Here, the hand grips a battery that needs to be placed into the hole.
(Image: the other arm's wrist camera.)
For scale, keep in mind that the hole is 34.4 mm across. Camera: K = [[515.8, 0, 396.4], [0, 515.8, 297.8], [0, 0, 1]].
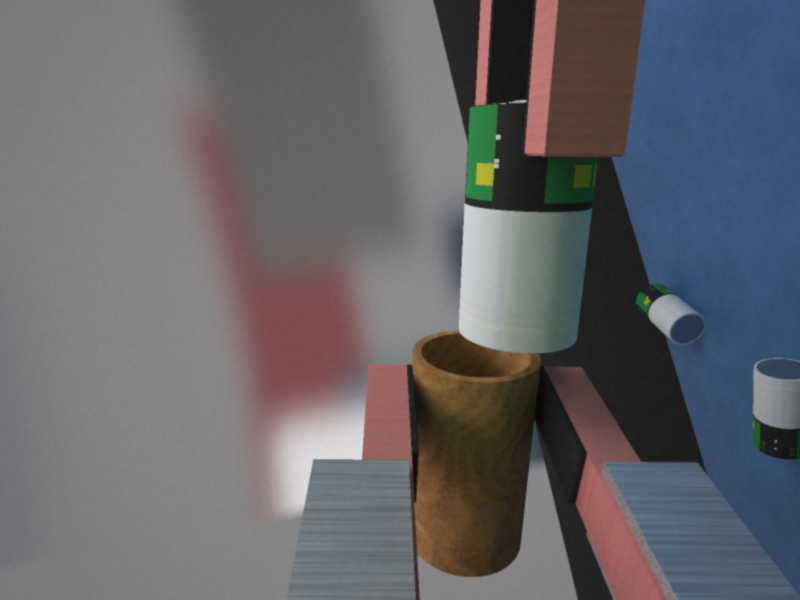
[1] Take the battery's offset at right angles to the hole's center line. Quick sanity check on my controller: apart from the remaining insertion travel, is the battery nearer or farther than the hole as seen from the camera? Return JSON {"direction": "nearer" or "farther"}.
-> {"direction": "nearer"}
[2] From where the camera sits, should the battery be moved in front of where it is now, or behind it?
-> behind
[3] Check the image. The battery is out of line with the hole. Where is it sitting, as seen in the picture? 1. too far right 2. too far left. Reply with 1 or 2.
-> 1
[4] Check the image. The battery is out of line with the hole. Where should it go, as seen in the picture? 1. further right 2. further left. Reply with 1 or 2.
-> 2
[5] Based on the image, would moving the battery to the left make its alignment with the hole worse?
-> No
